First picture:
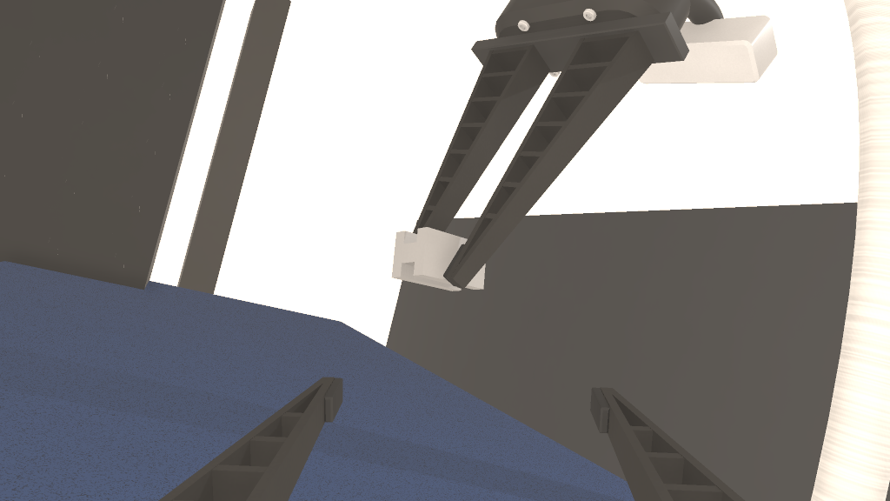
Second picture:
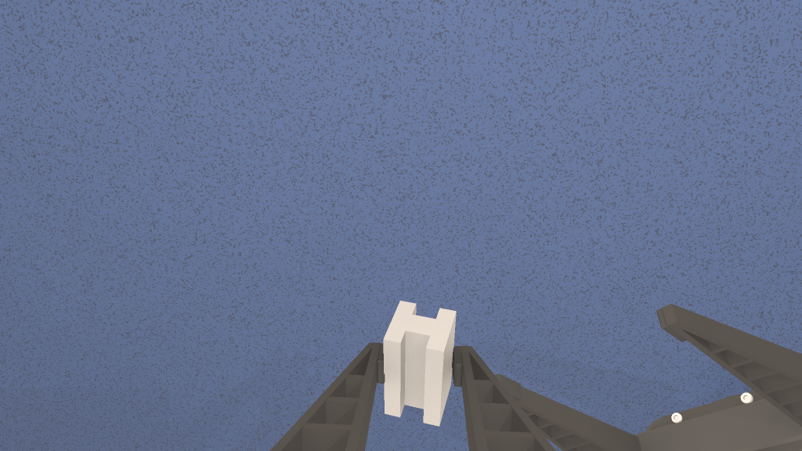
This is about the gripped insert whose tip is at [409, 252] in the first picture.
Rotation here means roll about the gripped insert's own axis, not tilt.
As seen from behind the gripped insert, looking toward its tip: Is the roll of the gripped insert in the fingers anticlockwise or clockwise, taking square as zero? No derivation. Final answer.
clockwise
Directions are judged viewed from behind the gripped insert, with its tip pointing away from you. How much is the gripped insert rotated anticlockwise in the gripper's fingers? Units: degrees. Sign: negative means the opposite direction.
-13
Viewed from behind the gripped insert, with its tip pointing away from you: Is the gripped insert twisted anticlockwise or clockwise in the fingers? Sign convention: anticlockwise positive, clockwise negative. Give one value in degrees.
-13
